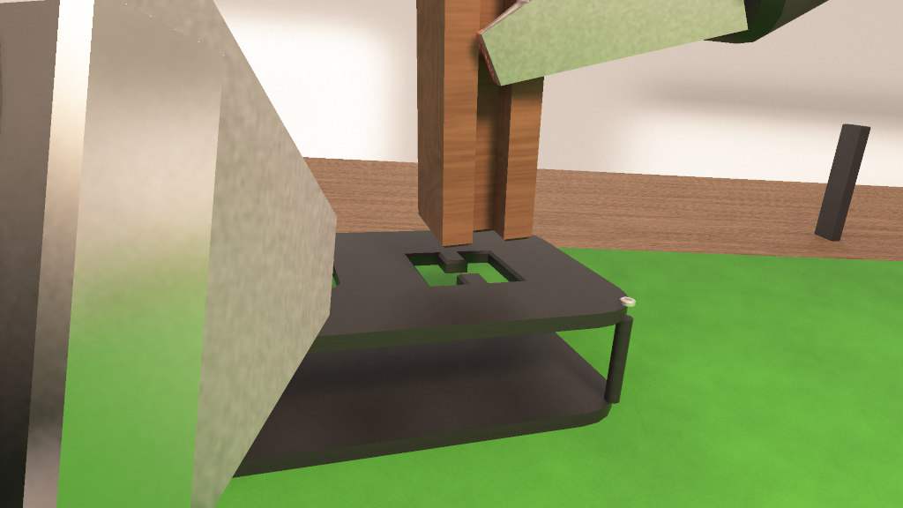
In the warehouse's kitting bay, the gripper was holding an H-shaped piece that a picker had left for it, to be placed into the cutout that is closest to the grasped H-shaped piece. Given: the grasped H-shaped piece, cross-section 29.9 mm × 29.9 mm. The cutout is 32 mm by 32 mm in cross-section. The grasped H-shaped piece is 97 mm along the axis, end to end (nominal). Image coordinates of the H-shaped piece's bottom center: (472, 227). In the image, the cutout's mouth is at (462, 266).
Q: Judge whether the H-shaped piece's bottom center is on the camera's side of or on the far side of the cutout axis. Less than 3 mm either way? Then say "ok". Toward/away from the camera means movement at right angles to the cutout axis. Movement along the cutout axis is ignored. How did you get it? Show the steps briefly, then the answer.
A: Bottom at (472, 227), cutout at (462, 266)
Gap along the axis ≈ 15.4 mm
Pushed straight in, it lands at (469, 270)
Its miss has a component of 3.9 px towards the camera
Scale that way ≈ 0.94 px/mm
Offset = 3.9 / 0.94 = 4.1 mm
Answer: Camera's side
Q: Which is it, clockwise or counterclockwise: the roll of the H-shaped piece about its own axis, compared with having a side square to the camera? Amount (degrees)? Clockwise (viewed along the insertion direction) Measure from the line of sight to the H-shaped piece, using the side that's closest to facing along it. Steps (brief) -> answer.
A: Across its bottom, its midline runs from (433, 231) to (510, 224)
Square to the camera, that would run from (431, 226) to (513, 229)
So it's rolled about 20° counterclockwise
Answer: Counterclockwise, 20°
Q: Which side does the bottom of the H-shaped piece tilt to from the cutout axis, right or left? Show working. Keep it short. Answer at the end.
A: Bottom at (472, 227)
50 mm back along its center line: (477, 73)
If it were straight, that would be at (483, 72)
The difference has a component of 6.4 px left
At about 3.26 px/mm, that's 6.4 / 3.26 = 2.0 mm
Its back end leans asin(2.0 / 50) = 2° that way, so its bottom points right
Answer: Right
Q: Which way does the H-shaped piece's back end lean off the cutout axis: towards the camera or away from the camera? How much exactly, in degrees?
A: Towards, 6°
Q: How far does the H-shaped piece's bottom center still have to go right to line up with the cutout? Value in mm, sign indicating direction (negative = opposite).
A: -2.4
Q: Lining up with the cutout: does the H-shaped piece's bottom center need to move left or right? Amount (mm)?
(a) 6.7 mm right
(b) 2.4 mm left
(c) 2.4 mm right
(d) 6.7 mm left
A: b
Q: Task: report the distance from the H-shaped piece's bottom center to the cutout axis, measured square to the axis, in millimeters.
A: 4.8 mm
